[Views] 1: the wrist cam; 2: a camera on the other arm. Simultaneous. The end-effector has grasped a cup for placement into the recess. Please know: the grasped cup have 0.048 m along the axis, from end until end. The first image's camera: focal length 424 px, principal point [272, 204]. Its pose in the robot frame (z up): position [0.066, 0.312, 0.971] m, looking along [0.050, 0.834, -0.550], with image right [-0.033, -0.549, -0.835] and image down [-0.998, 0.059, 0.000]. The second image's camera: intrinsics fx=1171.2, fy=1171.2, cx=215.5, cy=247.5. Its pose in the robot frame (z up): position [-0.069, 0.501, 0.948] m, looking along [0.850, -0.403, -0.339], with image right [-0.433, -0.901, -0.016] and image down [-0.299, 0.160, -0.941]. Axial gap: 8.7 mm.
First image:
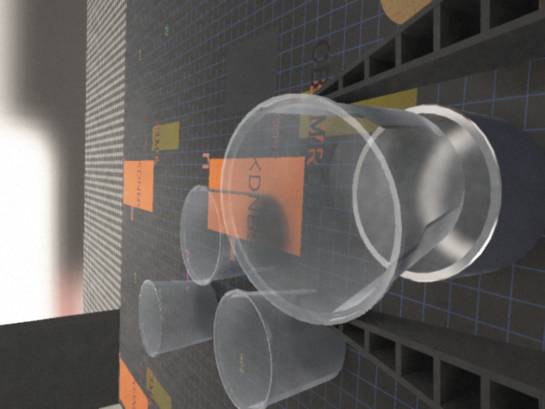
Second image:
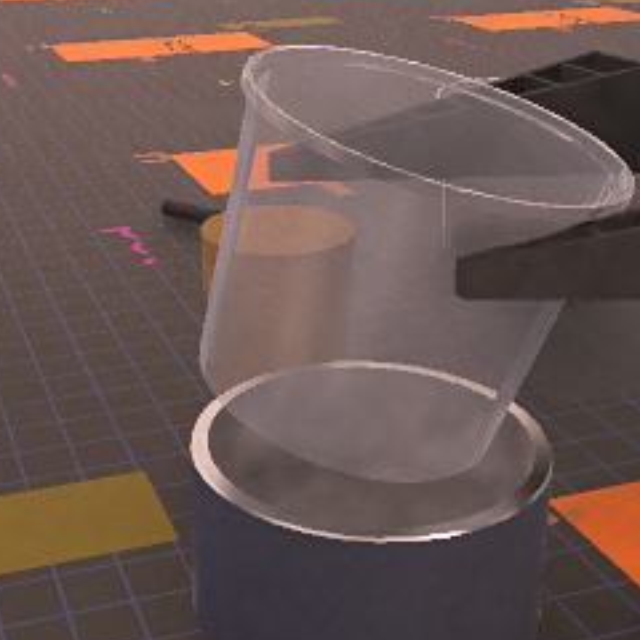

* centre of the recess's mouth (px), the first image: [413, 193]
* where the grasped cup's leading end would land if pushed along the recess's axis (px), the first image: [405, 185]
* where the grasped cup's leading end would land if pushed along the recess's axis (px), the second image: [343, 433]
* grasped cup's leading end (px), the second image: [344, 386]
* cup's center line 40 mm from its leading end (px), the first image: [313, 207]
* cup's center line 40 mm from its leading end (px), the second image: [420, 166]
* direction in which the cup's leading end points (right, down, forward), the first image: [0.69, -0.18, 0.70]
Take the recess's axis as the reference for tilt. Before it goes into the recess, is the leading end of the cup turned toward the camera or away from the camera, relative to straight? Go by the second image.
away
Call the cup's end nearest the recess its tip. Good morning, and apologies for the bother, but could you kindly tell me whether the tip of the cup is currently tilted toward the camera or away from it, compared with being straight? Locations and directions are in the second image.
Away
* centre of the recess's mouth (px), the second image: [368, 437]
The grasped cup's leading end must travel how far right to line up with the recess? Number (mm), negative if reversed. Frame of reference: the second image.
4
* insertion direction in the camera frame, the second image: [0.02, 0.94, 0.34]
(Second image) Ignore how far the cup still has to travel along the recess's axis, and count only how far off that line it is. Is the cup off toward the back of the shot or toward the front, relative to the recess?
Toward the back
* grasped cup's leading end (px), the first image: [388, 184]
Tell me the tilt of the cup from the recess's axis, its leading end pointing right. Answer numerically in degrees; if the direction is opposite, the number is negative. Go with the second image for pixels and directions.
-15.4
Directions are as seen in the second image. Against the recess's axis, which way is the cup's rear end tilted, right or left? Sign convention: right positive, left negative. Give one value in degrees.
15.4
